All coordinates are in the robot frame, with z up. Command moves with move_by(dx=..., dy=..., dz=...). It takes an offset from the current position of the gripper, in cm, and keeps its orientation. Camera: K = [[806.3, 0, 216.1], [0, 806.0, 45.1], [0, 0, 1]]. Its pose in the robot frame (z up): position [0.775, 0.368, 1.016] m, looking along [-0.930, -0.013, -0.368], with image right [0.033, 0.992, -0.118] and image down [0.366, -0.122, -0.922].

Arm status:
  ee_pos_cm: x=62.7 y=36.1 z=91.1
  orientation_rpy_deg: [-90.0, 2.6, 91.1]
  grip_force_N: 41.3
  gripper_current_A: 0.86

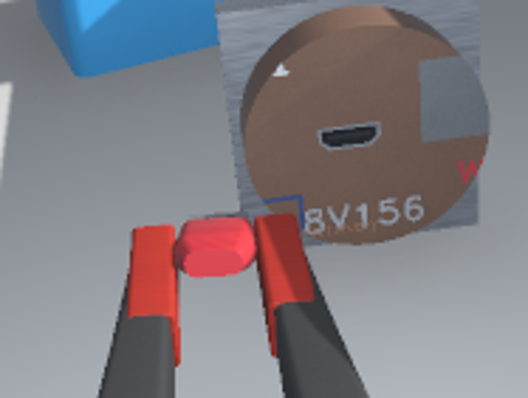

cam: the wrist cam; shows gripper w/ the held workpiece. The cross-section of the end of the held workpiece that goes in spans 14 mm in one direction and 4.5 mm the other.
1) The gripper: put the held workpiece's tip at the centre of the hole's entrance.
move_by(dx=-2.0, dy=3.5, dz=0.8)
